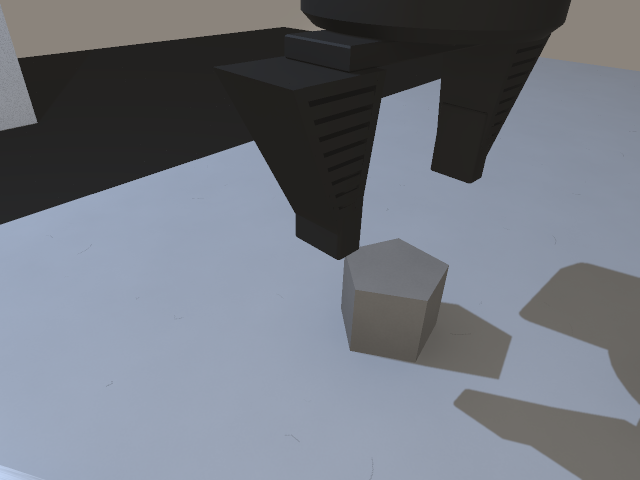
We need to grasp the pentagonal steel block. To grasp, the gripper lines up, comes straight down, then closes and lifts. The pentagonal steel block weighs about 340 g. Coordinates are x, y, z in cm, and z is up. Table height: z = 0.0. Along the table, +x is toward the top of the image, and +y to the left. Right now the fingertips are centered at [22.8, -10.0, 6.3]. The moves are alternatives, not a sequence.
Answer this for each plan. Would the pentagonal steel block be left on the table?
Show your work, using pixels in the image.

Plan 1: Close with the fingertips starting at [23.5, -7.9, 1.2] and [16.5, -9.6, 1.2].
Open fingertips: [339, 296] and [397, 433]
Their height above the table: 1.2 cm
Way in: a finger hits the pentagonal steel block at [346, 256].
Answer: Yes

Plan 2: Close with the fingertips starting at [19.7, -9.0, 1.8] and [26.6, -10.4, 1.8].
Open fingertips: [371, 348] and [386, 247]
Their height above the table: 1.8 cm
Way in: clear.
The fingers overlap it by 1.5 cm from their tips.
Width at the pads: 4.2 cm
Once gripped, the pads press on it head-on.
Weight: about 340 g
Center of mass: [390, 297], 0.5 cm horizontally from the middle of where it's gripped
The pads can hold that.
Answer: No

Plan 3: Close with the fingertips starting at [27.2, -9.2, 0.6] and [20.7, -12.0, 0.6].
Open fingertips: [360, 259] and [440, 352]
Their height above the table: 0.6 cm
Way in: clear.
The fingers overlap it by 2.7 cm from their tips.
Width at the pads: 4.1 cm
Once gripped, the pads press on it about 20° from head-on.
Weight: about 340 g
Center of mass: [390, 297], 1.0 cm horizontally from the middle of where it's gripped
The pads can hold that.
Answer: No
